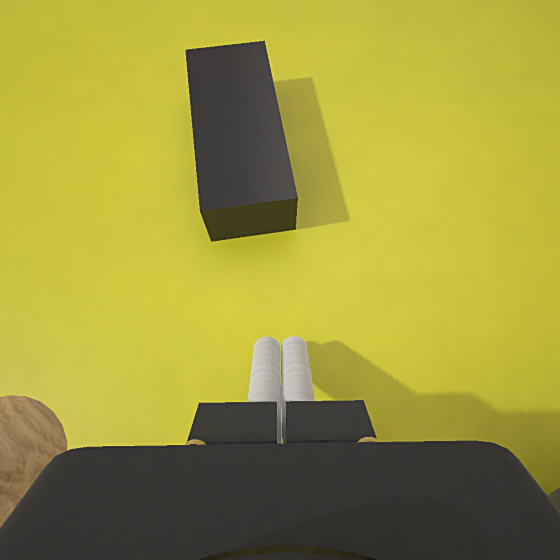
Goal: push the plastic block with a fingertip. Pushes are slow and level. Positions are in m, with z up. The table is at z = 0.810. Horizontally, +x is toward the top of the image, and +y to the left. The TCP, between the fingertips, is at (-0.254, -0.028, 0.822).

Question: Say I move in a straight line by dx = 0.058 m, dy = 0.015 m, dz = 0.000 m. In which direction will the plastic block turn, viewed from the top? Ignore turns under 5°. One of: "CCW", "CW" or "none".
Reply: none

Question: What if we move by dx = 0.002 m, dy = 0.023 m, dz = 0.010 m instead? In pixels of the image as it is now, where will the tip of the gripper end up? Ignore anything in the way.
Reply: (212, 336)

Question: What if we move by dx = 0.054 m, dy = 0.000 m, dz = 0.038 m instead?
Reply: (280, 157)

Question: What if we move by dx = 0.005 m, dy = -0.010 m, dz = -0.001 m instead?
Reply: (307, 335)

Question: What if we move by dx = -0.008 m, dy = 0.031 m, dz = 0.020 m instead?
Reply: (177, 360)
